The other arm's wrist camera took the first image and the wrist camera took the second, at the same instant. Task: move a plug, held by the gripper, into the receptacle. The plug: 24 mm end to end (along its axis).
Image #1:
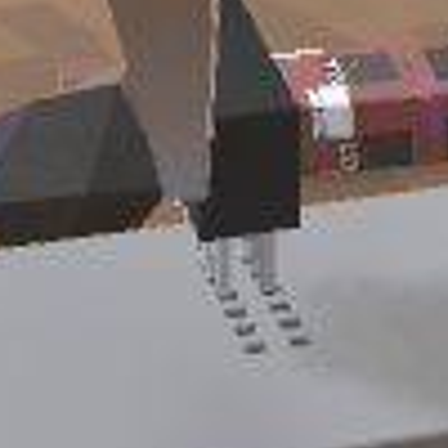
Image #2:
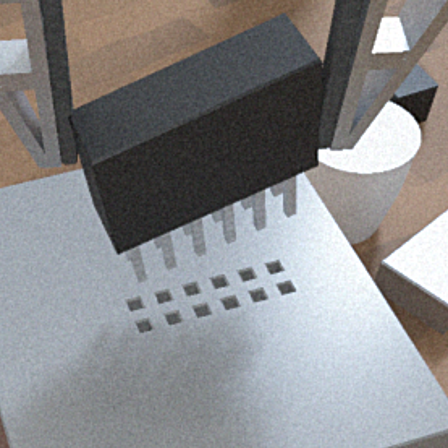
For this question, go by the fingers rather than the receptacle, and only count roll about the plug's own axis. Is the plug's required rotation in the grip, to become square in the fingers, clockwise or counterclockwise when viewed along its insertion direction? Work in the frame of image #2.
Clockwise
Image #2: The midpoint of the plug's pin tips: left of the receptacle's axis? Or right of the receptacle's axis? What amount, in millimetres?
1.0 mm left
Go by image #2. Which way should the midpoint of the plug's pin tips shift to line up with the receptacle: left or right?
right
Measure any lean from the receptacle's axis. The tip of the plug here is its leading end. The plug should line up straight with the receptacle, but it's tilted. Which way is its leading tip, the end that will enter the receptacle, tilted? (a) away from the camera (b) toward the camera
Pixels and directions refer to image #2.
a
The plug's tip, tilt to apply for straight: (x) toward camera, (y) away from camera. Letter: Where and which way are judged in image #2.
x
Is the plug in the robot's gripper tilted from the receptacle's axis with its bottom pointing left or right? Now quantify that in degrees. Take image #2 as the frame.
9.5 degrees right
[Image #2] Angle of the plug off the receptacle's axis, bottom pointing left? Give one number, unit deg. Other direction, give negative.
-9.5
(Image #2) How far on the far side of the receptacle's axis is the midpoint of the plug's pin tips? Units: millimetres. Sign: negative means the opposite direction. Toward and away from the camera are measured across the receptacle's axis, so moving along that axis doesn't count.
3.4
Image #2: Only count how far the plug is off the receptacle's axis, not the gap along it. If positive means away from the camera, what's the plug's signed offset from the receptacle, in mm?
+3.4 mm
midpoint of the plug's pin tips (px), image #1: (219, 230)
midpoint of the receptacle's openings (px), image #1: (255, 301)
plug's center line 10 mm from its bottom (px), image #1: (217, 154)
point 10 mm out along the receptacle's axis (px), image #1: (249, 220)
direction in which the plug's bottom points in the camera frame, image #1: [-0.01, 0.91, 0.42]
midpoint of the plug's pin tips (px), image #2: (209, 235)
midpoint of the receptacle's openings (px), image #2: (210, 295)
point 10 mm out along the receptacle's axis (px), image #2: (214, 245)
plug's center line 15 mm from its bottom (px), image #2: (197, 149)
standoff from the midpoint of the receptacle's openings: 9.0 mm
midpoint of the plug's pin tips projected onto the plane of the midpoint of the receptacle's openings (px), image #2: (205, 280)
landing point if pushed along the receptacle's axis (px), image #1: (224, 304)
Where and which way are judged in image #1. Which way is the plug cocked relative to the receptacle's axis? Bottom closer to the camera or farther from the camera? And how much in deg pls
10.3 degrees farther
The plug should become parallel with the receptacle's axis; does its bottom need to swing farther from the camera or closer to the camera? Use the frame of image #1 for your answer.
closer
